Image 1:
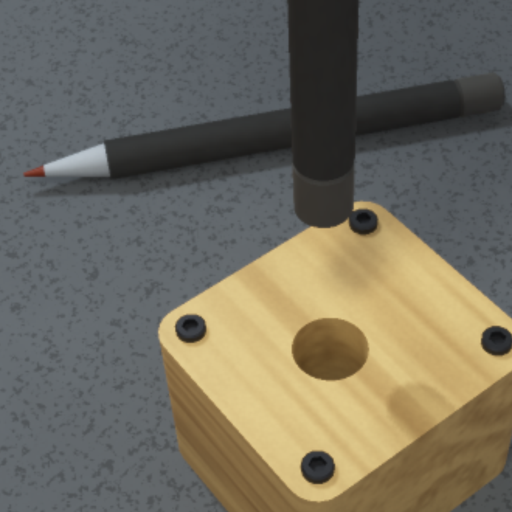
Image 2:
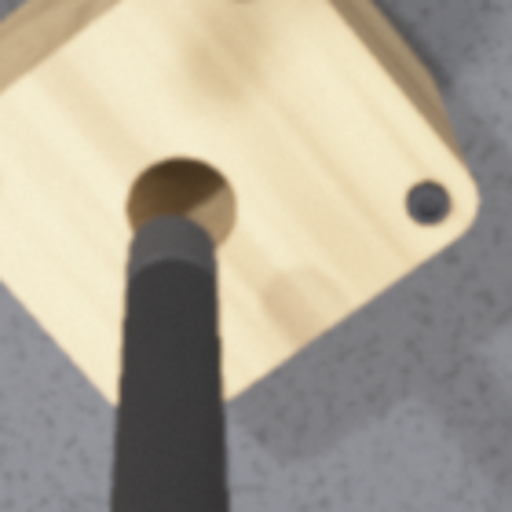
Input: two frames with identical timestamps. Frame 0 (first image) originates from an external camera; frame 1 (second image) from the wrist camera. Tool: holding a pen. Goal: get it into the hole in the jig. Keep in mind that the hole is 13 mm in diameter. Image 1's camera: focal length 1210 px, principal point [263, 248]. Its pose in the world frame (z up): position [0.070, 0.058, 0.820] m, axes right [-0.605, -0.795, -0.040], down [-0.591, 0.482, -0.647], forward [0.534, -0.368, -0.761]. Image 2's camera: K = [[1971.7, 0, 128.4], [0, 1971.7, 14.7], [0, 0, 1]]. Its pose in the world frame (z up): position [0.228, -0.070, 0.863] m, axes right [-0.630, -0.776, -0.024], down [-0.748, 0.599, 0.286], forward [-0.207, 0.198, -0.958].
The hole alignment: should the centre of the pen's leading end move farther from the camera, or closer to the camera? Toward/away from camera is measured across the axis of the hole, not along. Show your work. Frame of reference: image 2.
Image 2: leading end at [172, 254], hole at [181, 209]
Image 1: leading end at [323, 210], hole at [330, 348]
Let g be the gap along the axis, d the offset away from image 2's camera, and s the offset to the right in image 2
s ≈ -1.0 mm
In image 2 it looks 4.5 mm out along the axis: 0.38 g + 0.93 d + 0.01 s = 4.5
In image 1 it looks 21.2 mm out along the axis: 0.58 g - 0.81 d + 0.01 s = 21.2
Solving: g = 27.6 mm, d = -6.4 mm
=> farther
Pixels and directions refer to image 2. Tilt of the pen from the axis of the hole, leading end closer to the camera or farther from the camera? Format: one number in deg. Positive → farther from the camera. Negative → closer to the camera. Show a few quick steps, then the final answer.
If it were straight, the pen would be seen about 24° from end-on
It's seen about 24° from end-on
Its back end leans 24 - 24 = 0°
=> 0
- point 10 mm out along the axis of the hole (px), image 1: [330, 312]
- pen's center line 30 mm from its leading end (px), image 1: [323, 60]
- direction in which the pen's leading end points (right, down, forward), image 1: [0.04, 0.65, 0.76]
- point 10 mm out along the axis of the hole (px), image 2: [181, 243]
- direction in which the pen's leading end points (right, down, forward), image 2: [0.02, -0.29, 0.96]
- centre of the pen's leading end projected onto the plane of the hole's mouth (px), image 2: [172, 156]
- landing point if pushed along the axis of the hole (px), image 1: [324, 318]
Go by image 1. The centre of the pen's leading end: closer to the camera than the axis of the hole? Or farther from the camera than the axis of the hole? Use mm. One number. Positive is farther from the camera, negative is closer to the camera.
6.4
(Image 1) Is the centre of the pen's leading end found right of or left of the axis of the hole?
left
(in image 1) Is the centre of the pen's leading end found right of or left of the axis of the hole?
left
